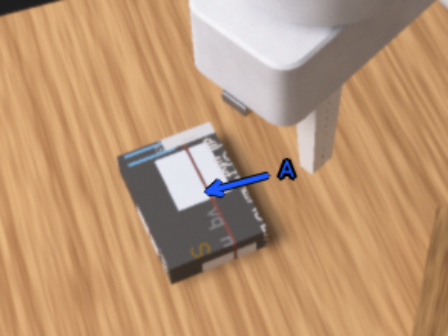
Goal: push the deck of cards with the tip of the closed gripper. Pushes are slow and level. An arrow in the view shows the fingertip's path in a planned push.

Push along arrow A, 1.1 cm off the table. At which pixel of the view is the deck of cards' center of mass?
(191, 200)

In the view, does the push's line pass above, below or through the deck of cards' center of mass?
Through it

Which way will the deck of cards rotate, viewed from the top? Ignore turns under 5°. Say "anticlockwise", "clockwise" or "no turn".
no turn
